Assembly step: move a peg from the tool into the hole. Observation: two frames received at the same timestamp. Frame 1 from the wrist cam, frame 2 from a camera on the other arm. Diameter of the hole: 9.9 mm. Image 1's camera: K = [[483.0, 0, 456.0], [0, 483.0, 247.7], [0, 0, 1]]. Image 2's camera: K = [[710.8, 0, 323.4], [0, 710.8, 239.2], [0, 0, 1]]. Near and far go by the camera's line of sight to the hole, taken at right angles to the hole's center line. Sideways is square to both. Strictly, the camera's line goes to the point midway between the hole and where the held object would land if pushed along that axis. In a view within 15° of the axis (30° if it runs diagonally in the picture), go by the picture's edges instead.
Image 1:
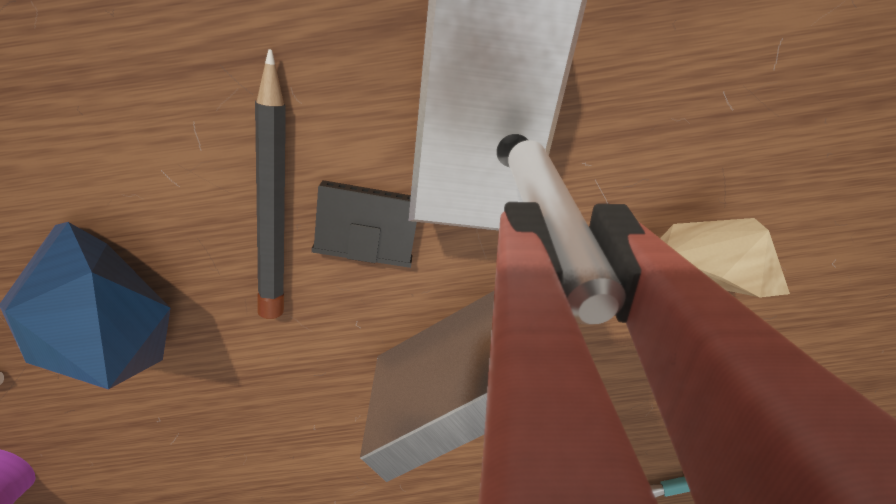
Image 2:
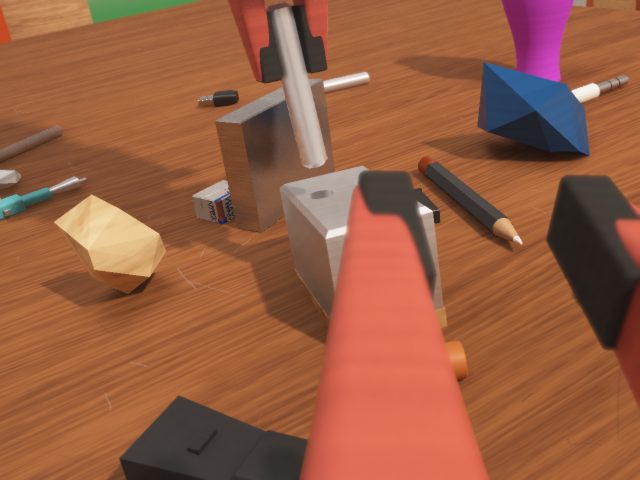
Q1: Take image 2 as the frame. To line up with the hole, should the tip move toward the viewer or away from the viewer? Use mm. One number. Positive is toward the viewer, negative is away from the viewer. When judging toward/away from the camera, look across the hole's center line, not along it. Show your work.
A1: Image 2: tip at (315, 165), hole at (320, 194)
Image 1: tip at (526, 155), hole at (514, 151)
Let g be the gap along the axis, d the offset away from image 2's camera, and s the offset to the right in image 2
s ≈ 0.0 mm
In image 2 it looks 10.8 mm out along the axis: 0.96 g + 0.3 d = 10.8
In image 1 it looks 2.5 mm across the axis (right is positive): -0.66 d - 0.75 s = 2.5
Solving: g = 12.4 mm, d = -3.8 mm
Answer: -3.8
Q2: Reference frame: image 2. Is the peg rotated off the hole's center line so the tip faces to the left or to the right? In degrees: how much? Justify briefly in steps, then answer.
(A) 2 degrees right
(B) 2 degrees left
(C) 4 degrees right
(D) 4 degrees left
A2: Tip at (315, 165)
50 mm back along its center line: (281, 26)
If it were straight, that would be at (291, 24)
The difference has a component of 10.0 px to the left
At about 2.93 px/mm, that's 10.0 / 2.93 = 3.4 mm
Its back end leans asin(3.4 / 50) = 4° that way, so its tip points to the right
Answer: C
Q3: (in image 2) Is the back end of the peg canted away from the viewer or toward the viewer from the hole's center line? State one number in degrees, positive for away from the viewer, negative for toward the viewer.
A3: 1
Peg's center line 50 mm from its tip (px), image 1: (584, 279)
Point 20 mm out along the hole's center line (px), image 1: (523, 181)
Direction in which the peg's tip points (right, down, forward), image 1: [-0.08, -0.57, 0.82]
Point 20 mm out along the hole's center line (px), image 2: (311, 143)
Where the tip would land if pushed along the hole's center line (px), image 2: (321, 197)
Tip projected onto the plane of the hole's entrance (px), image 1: (519, 138)
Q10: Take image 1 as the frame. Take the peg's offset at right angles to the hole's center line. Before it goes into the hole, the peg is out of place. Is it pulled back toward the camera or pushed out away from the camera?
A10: Pulled back
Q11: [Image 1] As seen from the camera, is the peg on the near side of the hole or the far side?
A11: near
